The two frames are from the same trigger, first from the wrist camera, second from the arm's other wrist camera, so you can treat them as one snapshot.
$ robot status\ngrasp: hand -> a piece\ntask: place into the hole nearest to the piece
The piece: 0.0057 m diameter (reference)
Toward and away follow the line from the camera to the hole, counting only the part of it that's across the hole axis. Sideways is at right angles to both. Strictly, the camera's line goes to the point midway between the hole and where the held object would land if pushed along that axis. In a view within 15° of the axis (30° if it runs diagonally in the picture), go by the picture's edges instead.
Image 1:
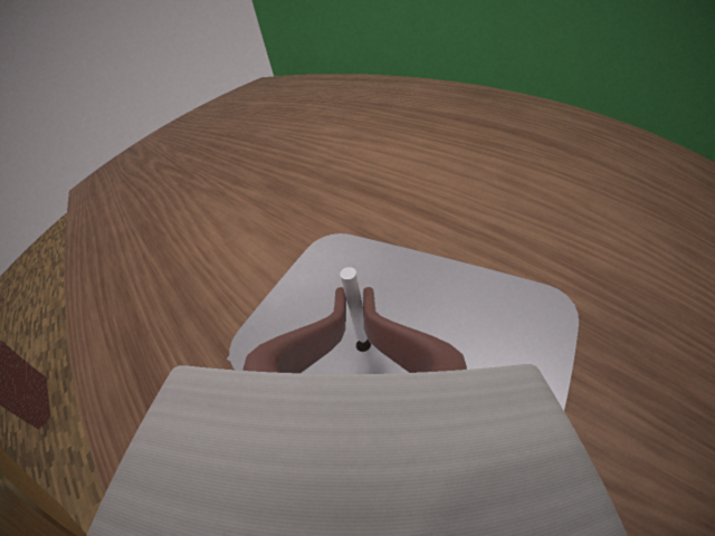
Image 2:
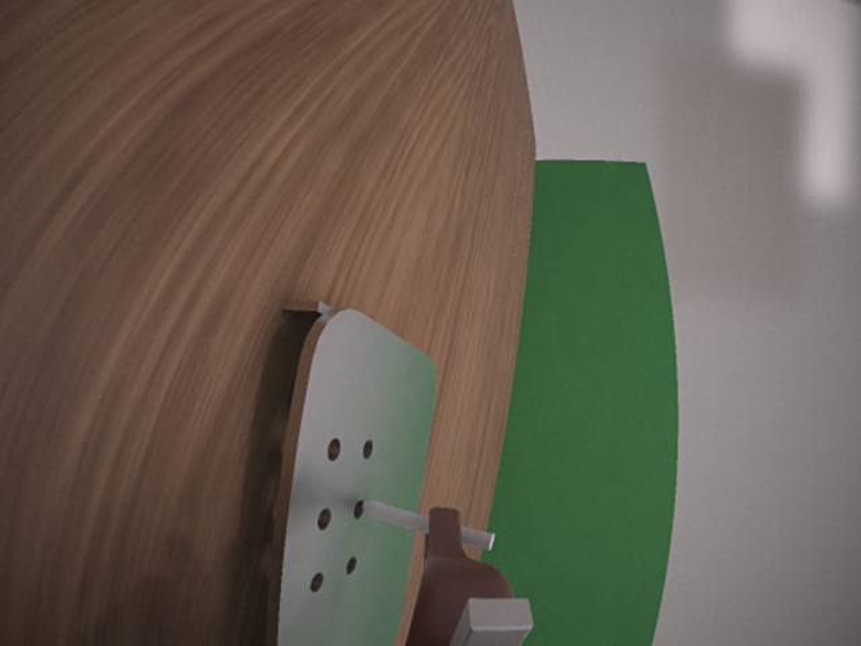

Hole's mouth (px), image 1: (363, 345)
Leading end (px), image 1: (363, 339)
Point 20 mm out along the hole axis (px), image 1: (355, 320)
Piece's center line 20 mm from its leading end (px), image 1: (357, 315)
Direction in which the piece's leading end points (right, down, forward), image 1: [0.13, 0.67, 0.73]
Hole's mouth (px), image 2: (359, 509)
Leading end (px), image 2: (364, 505)
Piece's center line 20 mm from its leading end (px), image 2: (415, 522)
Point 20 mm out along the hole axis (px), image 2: (411, 523)
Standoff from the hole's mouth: 1 mm
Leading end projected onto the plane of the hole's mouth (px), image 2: (362, 505)
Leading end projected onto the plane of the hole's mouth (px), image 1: (363, 340)

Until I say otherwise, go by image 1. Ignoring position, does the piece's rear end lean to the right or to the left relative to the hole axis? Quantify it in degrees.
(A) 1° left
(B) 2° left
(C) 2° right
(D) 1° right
C

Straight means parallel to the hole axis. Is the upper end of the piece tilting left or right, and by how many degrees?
Right, 2 degrees

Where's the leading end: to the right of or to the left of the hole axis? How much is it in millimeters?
1 mm right

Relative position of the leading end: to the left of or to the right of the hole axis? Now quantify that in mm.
1 mm right

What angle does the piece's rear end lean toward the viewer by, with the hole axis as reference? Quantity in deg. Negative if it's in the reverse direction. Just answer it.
+3

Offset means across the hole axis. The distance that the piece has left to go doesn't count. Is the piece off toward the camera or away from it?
away

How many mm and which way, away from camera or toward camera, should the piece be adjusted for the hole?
3 mm toward the camera.
